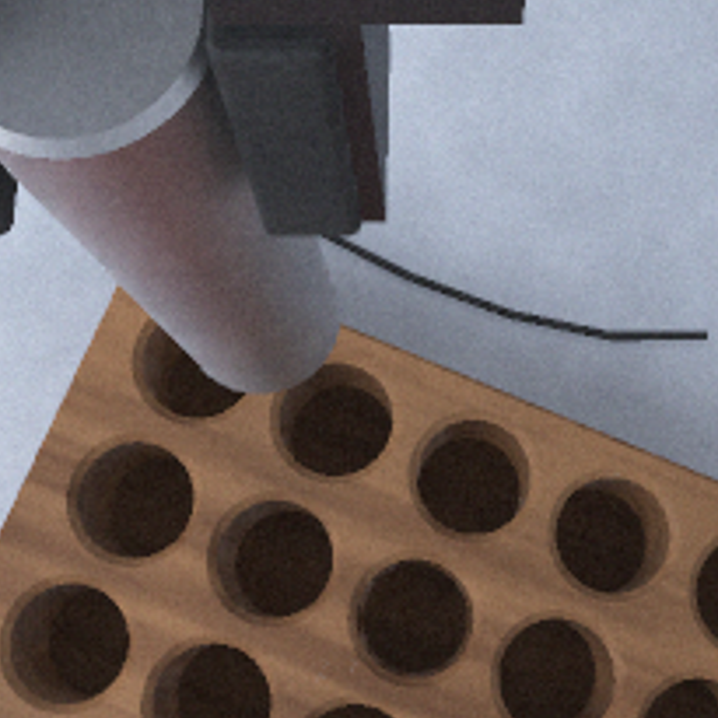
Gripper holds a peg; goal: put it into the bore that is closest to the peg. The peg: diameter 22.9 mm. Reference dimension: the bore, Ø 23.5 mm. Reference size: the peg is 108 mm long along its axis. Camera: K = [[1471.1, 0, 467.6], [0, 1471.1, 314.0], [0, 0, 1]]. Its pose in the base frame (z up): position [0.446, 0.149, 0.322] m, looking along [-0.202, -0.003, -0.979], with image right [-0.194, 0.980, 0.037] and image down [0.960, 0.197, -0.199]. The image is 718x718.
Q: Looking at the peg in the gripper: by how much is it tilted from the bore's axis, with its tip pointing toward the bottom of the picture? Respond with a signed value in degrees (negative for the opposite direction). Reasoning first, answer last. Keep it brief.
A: Tip at (263, 318)
50 mm back along its center line: (203, 224)
If it were straight, that would be at (219, 231)
The difference has a component of 7.4 px toward the top of the picture
At about 8.56 px/mm, that's 7.4 / 8.56 = 0.9 mm
Its top leans asin(0.9 / 50) = 1° that way, so its tip points toward the bottom of the picture
Answer: 1
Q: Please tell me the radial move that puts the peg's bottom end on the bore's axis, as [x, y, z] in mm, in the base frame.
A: [2.0, 6.6, 0.0]
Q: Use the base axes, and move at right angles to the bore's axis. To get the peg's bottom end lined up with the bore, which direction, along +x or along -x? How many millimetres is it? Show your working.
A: Move right ≈ 6.1 mm, along [-0.19, 0.98, 0.00]
Move toward the bottom of the picture ≈ 3.2 mm, along [0.98, 0.19, 0.00]
x: 6.1 × -0.19 + 3.2 × 0.98 = 2.0 mm
Answer: +x, 2.0 mm
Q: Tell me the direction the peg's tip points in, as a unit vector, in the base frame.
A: [0.01, 0.04, -1.00]
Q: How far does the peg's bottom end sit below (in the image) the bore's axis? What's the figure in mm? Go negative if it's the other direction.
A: -3.2
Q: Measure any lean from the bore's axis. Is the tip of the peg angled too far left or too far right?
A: Too far right
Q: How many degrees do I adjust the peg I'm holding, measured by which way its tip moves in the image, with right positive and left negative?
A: -2°
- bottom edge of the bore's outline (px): (334, 475)
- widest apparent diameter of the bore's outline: 115 px
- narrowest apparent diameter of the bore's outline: 113 px
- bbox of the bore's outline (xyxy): [277, 361, 393, 475]
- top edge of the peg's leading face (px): (265, 250)
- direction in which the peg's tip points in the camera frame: [0.00, 0.22, 0.98]
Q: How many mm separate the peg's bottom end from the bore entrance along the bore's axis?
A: Can't tell exactly when looking along the axis: about 79 to 110 mm. A look from the side would help.
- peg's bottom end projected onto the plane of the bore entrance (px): (305, 402)
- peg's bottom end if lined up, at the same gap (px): (304, 340)
